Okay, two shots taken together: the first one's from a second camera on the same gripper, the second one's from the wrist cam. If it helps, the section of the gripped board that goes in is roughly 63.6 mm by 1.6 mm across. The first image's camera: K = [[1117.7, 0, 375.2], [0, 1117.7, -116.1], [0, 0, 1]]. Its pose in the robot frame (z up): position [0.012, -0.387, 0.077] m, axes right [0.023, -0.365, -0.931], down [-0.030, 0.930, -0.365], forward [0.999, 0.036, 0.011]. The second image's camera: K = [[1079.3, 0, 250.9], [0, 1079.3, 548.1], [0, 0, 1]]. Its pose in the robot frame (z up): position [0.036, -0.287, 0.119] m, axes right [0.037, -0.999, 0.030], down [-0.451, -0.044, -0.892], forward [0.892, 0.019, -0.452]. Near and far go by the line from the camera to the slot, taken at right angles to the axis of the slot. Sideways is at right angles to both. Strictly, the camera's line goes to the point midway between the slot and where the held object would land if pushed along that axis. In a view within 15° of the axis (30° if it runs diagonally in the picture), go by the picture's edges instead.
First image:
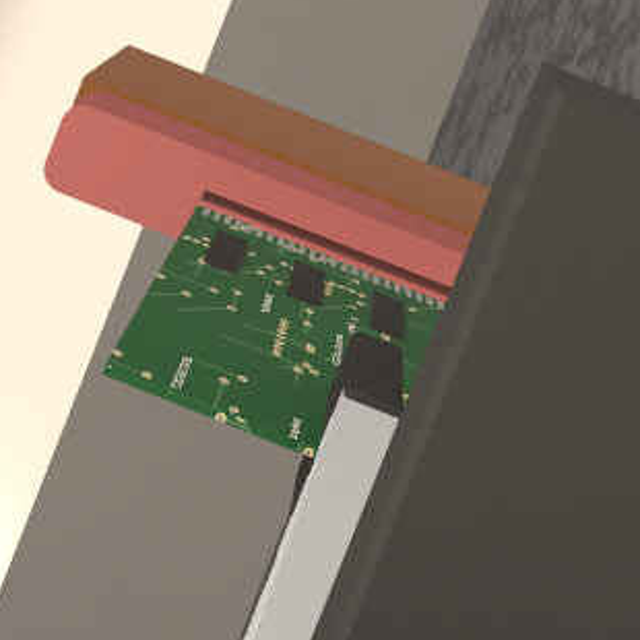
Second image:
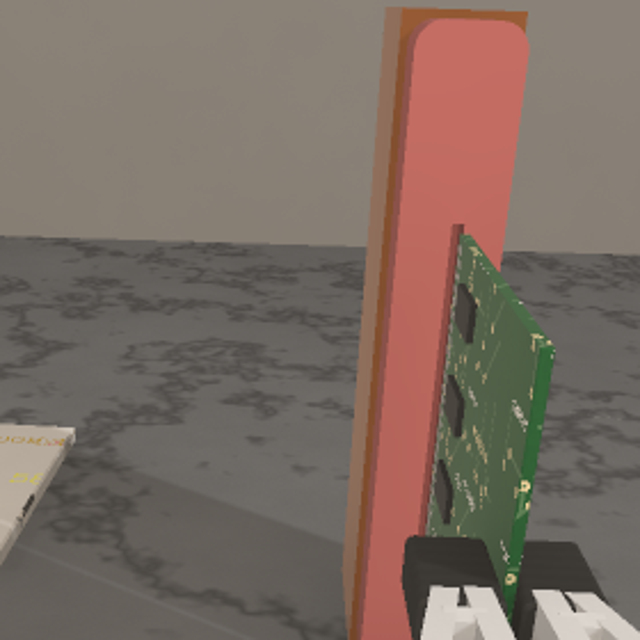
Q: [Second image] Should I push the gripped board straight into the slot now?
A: Yes. It's lined up and straight, so slide it straight in.
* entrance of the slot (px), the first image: (364, 258)
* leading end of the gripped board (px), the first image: (363, 274)
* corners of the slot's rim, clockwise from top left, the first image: (208, 191), (525, 316), (521, 326), (204, 201)
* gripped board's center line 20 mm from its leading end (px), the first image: (359, 322)
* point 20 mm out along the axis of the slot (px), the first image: (360, 302)
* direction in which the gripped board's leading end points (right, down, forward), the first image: [0.02, -0.03, 1.00]
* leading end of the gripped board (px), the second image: (442, 429)
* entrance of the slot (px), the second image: (436, 413)
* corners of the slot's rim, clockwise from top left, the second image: (451, 228), (464, 228), (424, 572), (413, 572)
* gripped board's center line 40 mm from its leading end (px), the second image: (478, 534)
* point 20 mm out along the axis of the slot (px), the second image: (451, 456)
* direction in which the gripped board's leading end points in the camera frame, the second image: [0.04, -0.45, 0.89]
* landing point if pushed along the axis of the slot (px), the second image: (437, 413)
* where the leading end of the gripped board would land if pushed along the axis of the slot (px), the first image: (364, 258)
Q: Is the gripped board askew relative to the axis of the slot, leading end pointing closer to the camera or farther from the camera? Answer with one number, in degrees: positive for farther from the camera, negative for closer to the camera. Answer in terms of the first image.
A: 0
